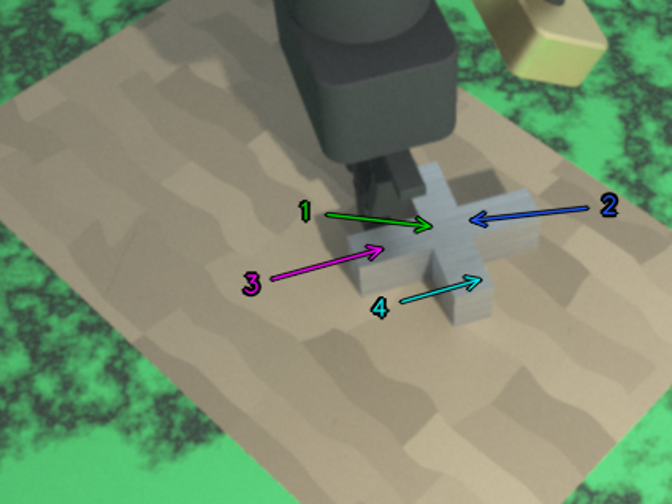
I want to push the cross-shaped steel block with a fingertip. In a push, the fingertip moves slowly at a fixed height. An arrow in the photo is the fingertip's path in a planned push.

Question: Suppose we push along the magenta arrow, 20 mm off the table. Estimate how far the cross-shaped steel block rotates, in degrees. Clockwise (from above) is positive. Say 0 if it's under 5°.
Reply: 0
